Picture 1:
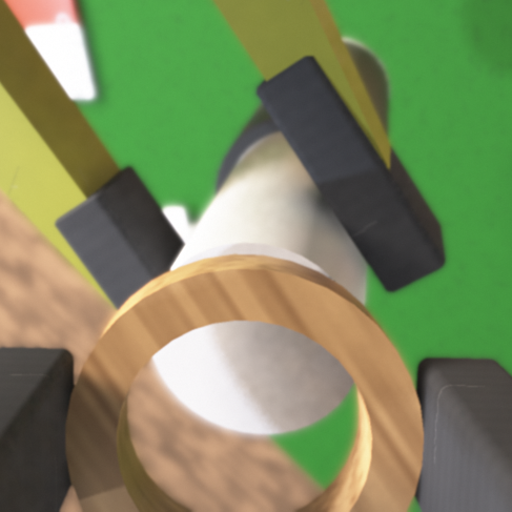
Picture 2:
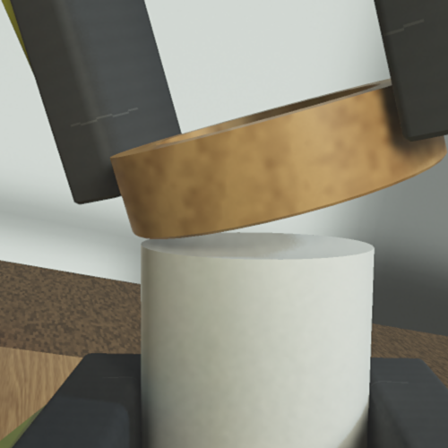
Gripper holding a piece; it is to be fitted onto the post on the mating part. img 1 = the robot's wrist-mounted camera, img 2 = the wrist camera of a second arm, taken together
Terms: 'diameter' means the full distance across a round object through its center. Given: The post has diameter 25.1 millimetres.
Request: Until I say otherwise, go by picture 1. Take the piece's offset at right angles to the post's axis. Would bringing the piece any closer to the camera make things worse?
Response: No
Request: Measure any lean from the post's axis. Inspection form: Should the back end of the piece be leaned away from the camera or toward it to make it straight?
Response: The back end should be leaned 15° away from the camera.
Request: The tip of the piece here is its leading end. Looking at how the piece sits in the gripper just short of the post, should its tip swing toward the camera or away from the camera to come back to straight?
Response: Its tip should swing 15° toward the camera.
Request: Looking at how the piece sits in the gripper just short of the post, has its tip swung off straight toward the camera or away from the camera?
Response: Its tip has swung 15° away from the camera.
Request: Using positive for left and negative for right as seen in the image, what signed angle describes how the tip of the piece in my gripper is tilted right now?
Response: 6°
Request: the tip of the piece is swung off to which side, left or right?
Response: left
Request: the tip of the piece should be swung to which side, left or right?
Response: right
